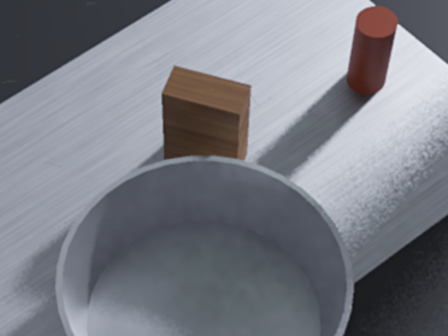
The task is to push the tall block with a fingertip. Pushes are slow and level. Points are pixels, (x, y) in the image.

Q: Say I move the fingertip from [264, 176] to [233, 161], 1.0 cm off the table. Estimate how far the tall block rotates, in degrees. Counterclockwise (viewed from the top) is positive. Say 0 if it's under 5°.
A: 0
